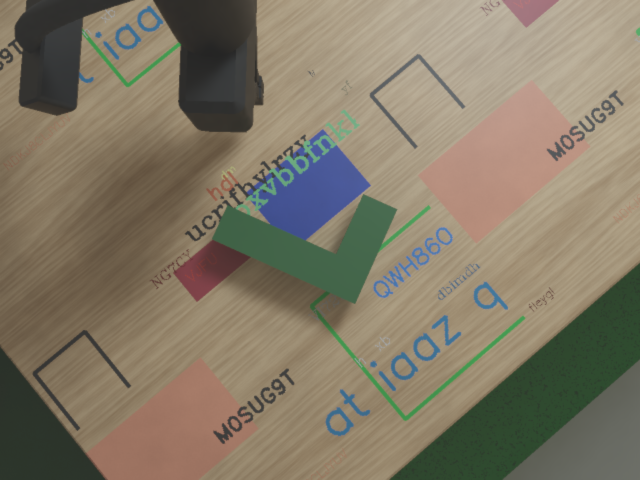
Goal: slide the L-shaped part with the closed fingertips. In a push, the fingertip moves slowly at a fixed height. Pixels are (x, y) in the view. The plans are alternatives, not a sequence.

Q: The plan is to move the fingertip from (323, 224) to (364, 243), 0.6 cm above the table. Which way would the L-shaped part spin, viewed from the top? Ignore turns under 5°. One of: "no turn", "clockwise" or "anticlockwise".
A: clockwise

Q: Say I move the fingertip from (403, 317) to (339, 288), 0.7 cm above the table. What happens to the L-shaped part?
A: It slides, and turns clockwise by about 15° (seen from above).

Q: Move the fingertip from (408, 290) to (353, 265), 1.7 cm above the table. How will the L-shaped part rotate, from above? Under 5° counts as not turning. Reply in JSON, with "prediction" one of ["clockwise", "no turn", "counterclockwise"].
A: {"prediction": "no turn"}
